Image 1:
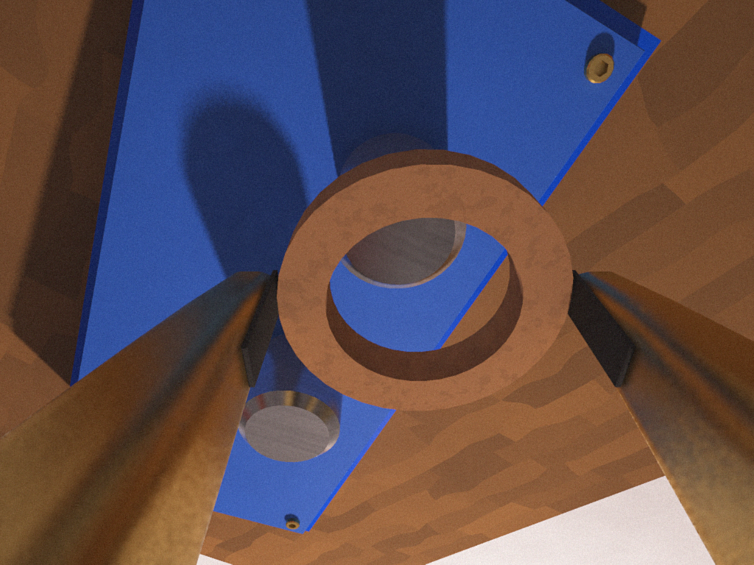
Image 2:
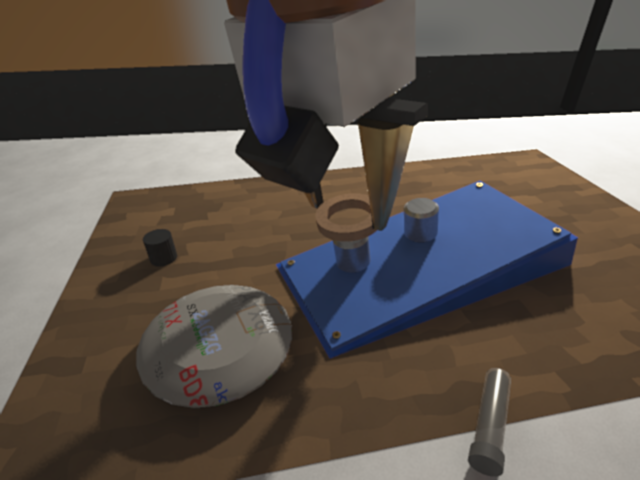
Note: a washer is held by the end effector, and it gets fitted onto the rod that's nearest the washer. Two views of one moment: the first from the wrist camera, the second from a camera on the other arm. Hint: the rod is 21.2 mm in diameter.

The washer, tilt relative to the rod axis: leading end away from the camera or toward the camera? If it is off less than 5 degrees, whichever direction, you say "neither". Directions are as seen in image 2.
neither
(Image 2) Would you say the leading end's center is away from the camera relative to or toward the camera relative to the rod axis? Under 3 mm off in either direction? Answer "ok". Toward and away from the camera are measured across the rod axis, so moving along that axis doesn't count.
Away
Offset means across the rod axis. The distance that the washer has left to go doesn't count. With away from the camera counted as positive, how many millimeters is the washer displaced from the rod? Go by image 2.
5 mm
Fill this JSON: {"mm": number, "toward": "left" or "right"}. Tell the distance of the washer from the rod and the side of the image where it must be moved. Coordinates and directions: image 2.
{"mm": 1, "toward": "left"}
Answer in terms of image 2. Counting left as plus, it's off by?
-1 mm
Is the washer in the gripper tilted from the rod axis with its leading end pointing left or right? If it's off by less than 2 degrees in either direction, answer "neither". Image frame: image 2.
neither
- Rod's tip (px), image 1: (398, 236)
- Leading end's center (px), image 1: (419, 282)
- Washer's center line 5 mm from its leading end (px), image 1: (422, 302)
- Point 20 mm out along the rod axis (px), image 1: (405, 313)
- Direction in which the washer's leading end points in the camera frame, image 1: [-0.01, -0.52, 0.85]
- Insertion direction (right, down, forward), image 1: [0.00, -0.52, 0.85]
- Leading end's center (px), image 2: (349, 221)
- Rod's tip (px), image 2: (350, 234)
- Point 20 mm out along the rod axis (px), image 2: (346, 206)
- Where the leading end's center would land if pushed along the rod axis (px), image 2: (350, 228)
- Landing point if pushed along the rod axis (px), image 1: (416, 263)
